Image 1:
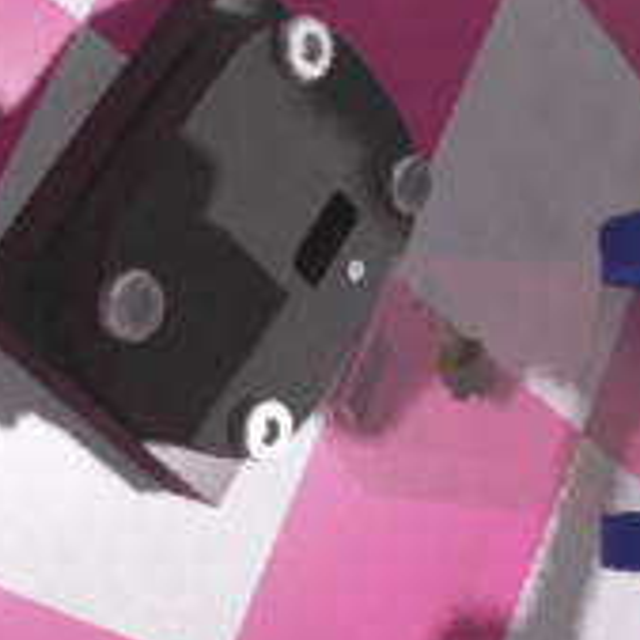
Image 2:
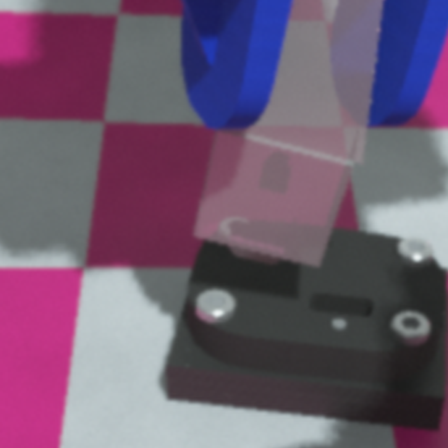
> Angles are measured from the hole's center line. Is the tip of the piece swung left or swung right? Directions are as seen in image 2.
It's swung left.

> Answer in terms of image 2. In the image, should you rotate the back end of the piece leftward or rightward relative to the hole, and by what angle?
Leftward, 10°

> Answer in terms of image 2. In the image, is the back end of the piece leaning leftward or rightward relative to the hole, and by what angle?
Rightward, 10°

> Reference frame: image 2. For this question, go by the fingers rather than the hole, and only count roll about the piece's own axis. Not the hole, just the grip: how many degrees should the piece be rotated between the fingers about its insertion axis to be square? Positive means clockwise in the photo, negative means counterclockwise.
-29°

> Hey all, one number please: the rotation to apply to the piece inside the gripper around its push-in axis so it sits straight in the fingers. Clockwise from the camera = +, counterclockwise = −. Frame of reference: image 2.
-29°

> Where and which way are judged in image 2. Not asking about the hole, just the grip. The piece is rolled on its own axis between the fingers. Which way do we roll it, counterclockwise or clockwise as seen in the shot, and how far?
Counterclockwise, 29°

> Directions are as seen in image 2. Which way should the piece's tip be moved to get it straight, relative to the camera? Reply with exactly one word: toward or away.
toward

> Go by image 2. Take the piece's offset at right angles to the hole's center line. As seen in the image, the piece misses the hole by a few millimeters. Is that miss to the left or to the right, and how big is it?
To the left, 14.1 mm
